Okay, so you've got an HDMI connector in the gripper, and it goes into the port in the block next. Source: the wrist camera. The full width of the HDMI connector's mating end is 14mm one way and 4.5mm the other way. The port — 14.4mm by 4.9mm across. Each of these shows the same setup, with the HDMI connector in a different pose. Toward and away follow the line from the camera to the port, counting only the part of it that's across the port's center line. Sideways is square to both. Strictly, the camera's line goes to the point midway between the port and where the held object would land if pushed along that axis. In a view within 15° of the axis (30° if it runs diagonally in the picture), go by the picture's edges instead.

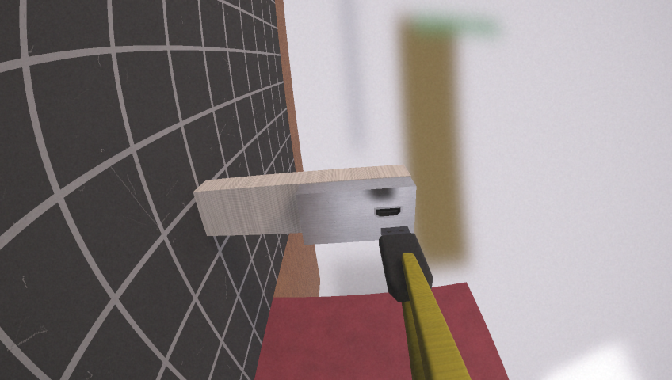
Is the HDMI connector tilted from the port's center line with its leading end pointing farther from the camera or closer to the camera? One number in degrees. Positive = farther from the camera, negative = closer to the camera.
0.0
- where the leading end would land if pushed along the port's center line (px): (388, 212)

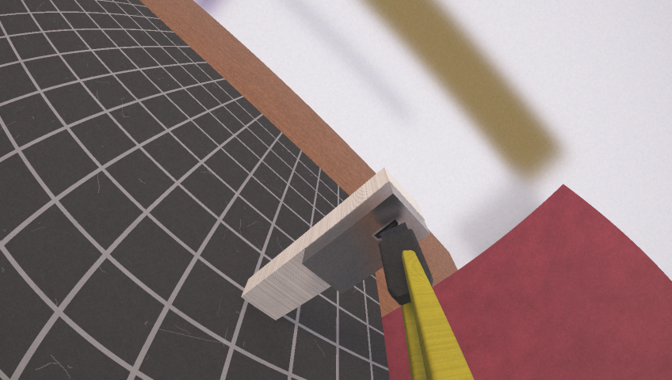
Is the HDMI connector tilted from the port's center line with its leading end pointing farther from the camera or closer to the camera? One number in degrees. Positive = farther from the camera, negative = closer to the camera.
+0.5
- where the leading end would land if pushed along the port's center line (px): (392, 224)

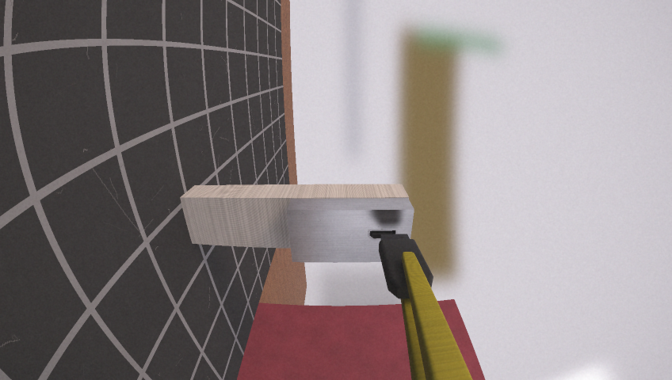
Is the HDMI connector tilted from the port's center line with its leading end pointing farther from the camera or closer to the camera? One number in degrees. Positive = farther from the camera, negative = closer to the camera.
+5.7
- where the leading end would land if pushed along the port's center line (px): (391, 230)

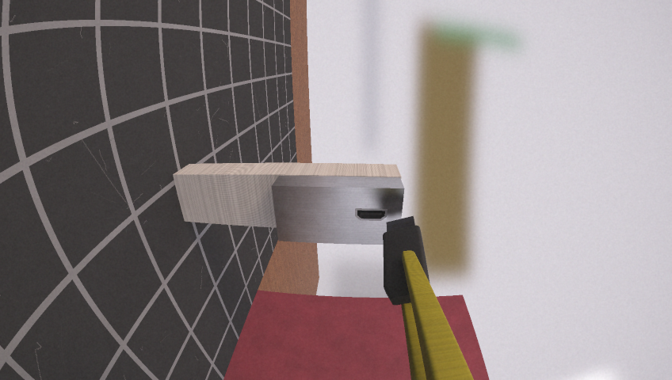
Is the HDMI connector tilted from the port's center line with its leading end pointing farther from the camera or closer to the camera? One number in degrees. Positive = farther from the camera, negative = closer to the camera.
-8.5
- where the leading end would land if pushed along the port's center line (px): (399, 216)

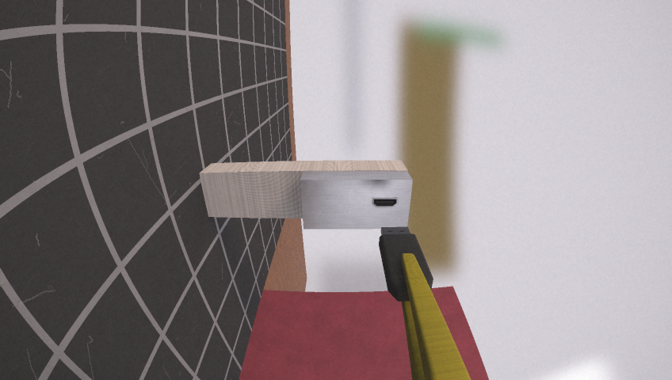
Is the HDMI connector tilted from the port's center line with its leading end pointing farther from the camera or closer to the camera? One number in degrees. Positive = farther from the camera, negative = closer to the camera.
0.0
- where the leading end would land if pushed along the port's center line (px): (385, 202)

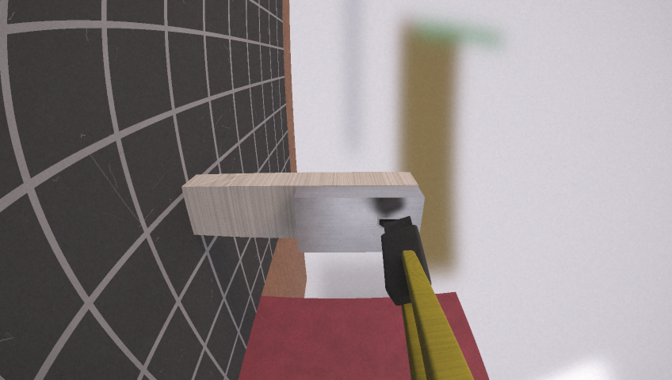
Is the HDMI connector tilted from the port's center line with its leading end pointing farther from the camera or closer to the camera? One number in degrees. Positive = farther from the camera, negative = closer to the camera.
-6.6
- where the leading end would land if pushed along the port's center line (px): (395, 216)

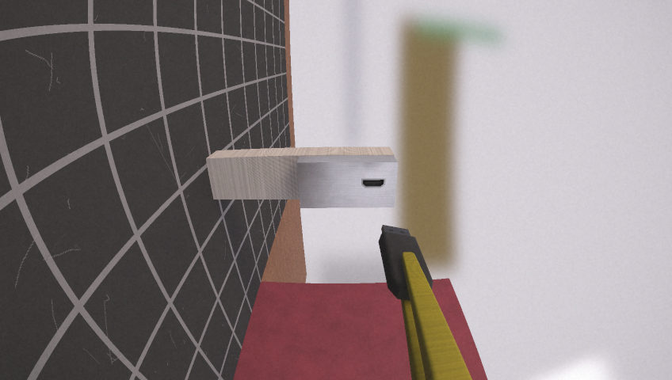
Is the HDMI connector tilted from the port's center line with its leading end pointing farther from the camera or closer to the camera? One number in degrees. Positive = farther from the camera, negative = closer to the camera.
+0.6
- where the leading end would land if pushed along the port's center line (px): (380, 187)

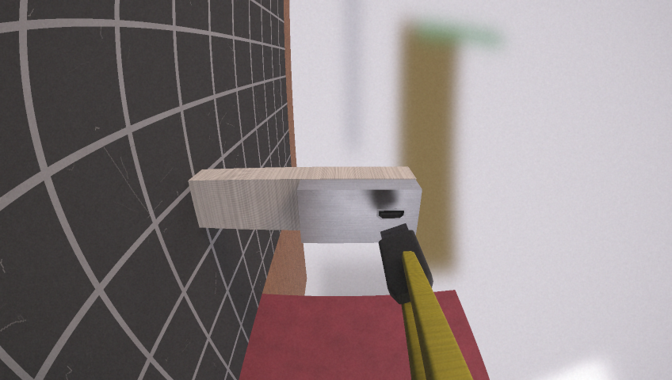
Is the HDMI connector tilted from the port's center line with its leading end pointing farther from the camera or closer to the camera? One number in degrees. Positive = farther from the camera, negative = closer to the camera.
0.0
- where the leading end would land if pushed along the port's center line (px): (389, 216)
